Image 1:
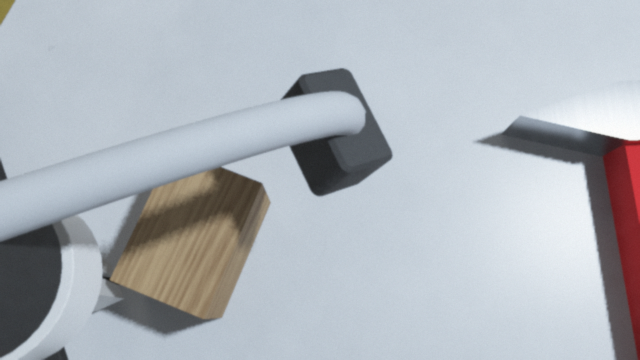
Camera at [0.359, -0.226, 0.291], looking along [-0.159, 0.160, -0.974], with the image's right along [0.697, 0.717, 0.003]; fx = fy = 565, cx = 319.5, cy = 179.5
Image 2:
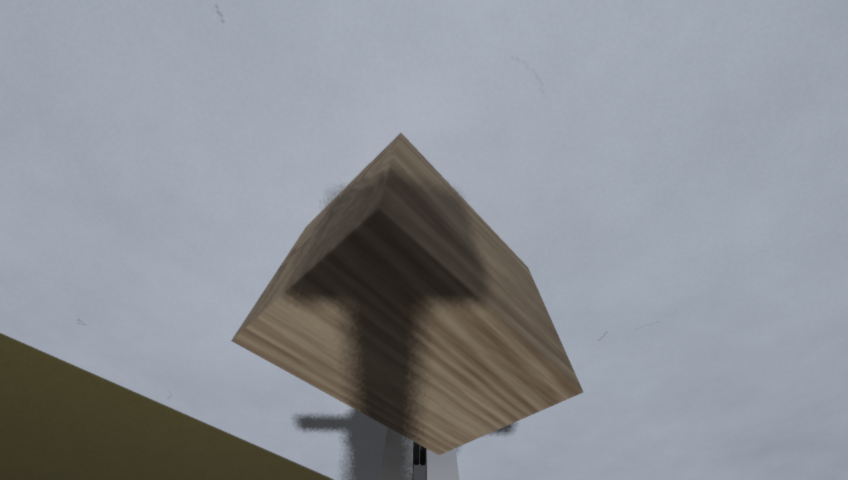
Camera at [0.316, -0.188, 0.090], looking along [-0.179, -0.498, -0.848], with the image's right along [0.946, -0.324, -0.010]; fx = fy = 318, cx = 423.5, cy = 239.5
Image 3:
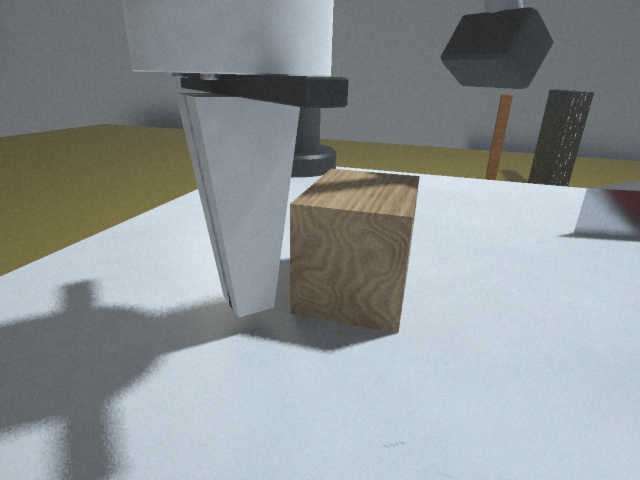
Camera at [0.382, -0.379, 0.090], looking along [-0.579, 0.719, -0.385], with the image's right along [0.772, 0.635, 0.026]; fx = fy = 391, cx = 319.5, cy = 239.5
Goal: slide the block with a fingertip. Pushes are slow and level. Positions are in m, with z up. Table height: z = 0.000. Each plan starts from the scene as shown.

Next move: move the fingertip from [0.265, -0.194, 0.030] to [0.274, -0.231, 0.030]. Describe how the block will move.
It slides, and turns counterclockwise by about 20° (seen from above).

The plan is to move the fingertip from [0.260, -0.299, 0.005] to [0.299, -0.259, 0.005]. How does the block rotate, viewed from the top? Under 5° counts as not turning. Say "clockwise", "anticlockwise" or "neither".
anticlockwise

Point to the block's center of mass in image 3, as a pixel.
[360, 239]

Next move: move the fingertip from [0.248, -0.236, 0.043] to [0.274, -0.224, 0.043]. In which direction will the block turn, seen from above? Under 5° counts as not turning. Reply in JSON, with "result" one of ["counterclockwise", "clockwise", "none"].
{"result": "clockwise"}

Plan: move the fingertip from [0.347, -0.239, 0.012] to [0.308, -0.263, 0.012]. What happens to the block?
It slides, and turns clockwise by about 40° (seen from above).

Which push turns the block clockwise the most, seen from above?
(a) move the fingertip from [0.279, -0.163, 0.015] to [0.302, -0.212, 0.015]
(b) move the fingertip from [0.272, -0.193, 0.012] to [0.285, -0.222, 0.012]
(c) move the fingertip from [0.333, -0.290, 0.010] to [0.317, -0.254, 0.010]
(a)

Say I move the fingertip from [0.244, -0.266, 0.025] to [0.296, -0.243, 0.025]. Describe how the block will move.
It slides along with almost no turn.

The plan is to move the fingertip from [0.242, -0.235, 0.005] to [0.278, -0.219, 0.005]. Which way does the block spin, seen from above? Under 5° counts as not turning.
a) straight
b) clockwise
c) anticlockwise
b

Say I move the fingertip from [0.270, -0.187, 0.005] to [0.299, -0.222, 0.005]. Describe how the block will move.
It slides, and turns clockwise by about 25° (seen from above).

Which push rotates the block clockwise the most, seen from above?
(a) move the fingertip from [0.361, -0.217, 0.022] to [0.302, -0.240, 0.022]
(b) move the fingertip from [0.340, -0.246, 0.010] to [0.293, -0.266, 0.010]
(b)
